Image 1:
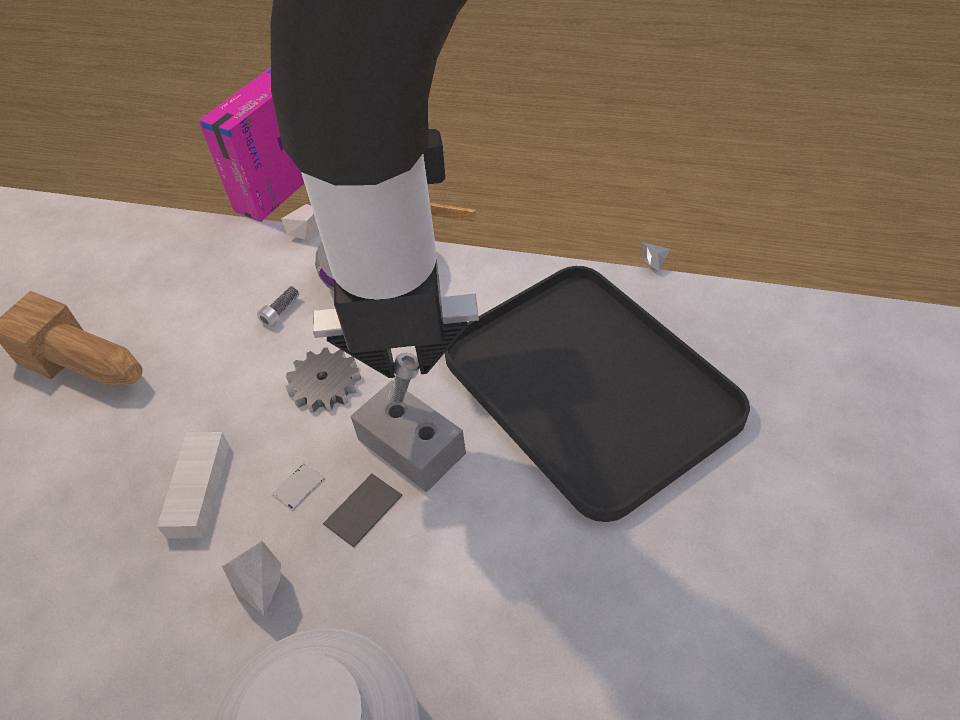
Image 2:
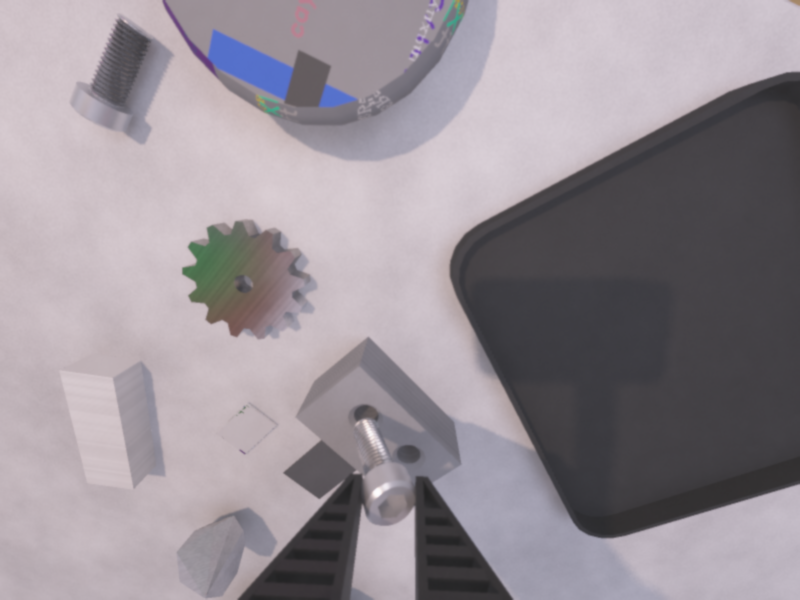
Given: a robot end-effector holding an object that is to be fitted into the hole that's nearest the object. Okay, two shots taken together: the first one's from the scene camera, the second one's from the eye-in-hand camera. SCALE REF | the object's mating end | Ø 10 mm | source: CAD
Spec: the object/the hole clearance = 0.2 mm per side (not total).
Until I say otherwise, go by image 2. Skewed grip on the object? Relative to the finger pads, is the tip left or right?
Left

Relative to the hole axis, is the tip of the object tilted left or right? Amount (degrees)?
Left, 20°

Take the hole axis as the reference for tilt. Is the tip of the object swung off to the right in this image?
No.

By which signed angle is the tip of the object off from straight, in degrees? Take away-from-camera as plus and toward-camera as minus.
+7°

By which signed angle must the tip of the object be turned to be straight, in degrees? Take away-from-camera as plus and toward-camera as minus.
-7°

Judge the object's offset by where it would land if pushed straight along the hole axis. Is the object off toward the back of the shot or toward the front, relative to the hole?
Toward the front

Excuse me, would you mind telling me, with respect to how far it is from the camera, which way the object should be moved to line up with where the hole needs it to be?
Farther from the camera
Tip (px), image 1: [395, 398]
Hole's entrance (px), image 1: [396, 409]
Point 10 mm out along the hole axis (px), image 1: [393, 400]
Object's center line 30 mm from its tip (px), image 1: [406, 366]
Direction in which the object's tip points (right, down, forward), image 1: [-0.29, 0.68, 0.68]
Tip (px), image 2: [365, 428]
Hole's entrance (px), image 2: [365, 418]
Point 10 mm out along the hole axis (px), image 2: [361, 436]
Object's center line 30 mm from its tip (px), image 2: [387, 492]
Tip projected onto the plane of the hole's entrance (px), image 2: [368, 413]
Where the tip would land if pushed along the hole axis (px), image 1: [397, 406]

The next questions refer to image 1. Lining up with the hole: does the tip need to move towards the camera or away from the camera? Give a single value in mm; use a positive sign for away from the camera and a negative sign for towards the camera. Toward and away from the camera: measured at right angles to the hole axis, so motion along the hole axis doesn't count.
-2

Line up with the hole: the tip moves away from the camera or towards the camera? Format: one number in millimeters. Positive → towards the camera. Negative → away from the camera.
2

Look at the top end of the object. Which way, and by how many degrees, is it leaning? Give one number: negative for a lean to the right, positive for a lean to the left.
-21°
